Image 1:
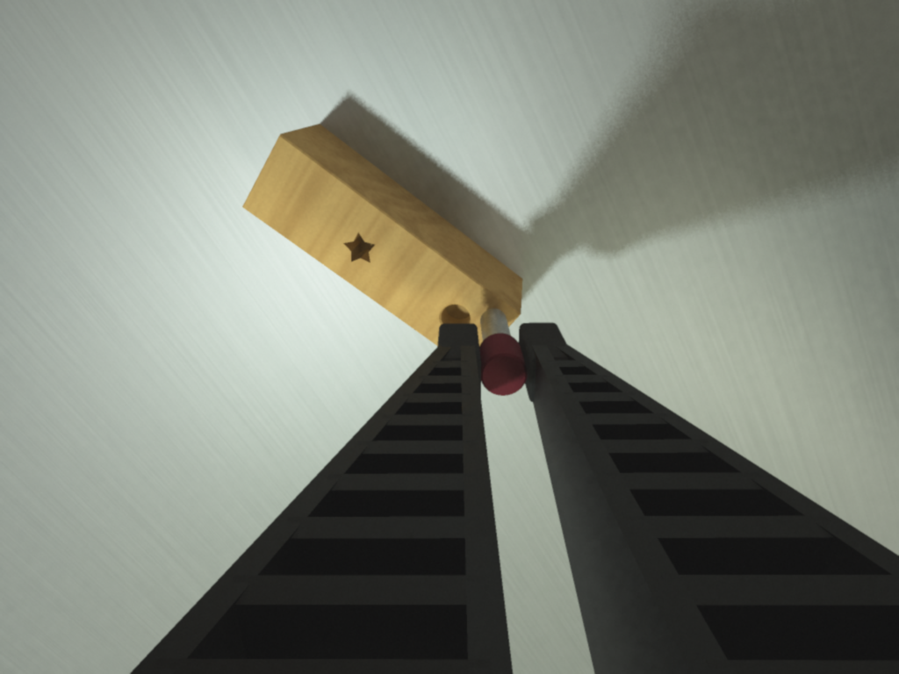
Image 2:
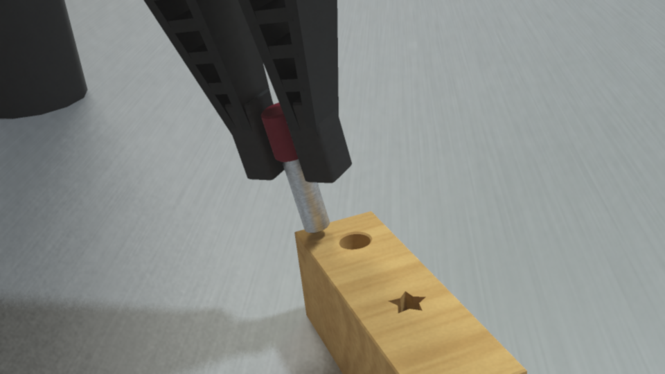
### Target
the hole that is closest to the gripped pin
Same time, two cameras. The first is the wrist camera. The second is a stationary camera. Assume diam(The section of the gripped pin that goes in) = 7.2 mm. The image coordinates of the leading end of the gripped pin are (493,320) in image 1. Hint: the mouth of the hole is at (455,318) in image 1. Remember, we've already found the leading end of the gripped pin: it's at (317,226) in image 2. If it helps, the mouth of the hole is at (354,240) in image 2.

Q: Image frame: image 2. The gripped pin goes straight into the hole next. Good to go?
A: No. Tilt the gripped pin's back end 9° to the right, pivoting on its tip. Move the gripped pin 9.4 mm to the right and 5.3 mm toward the viewer. Then guide it straight in.
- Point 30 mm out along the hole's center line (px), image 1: (438,372)
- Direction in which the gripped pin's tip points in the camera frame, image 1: [0.01, -0.36, 0.93]
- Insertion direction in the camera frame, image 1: [0.14, -0.45, 0.88]
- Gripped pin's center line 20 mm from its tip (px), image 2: (296,161)
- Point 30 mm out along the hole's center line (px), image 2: (343,135)
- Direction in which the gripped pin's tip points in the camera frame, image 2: [0.26, 0.86, 0.45]
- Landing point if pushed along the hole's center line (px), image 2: (318,234)
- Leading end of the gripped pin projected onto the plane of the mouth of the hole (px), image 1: (493,316)

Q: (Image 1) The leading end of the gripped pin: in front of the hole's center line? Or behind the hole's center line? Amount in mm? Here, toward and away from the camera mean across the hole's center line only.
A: 3.3 mm in front

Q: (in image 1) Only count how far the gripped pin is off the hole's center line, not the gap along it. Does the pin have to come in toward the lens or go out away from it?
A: out
